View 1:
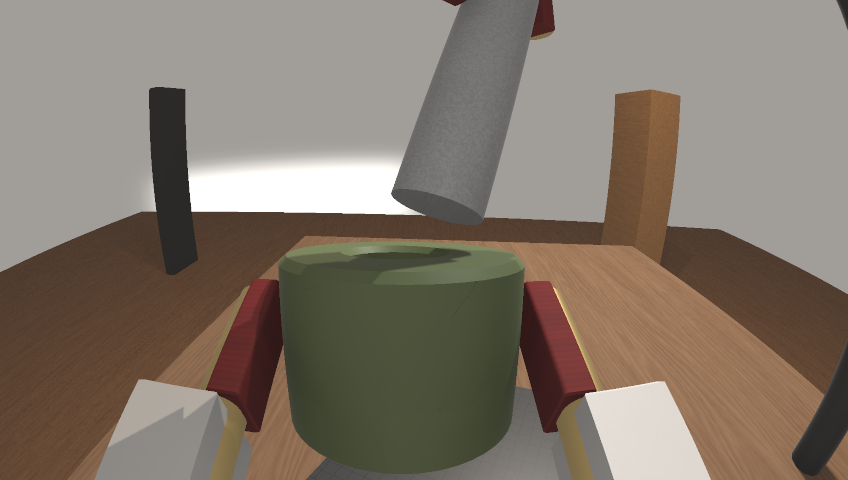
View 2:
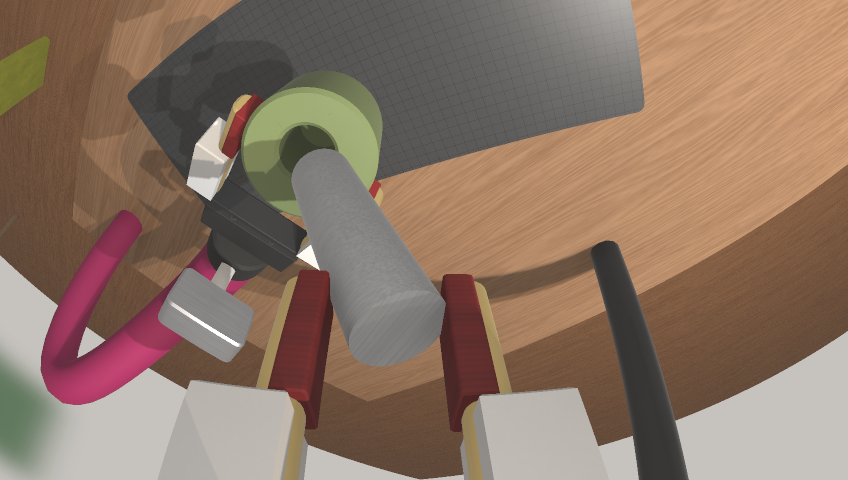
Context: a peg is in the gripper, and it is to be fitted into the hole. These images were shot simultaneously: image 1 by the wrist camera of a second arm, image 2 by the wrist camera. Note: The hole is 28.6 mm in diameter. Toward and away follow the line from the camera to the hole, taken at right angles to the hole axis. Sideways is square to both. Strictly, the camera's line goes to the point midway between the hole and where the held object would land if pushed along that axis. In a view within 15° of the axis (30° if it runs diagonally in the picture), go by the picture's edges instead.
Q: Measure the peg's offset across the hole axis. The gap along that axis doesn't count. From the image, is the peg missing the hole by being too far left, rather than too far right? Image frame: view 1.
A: No

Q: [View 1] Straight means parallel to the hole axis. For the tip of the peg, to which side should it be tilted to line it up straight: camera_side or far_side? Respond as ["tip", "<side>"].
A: ["tip", "far_side"]

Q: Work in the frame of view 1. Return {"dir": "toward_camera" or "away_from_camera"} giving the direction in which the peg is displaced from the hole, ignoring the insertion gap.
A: {"dir": "away_from_camera"}

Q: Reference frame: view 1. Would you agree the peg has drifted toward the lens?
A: No

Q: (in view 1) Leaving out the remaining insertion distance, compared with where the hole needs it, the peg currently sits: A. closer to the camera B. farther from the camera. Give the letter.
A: B

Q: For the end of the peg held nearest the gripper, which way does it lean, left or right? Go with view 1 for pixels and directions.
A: right
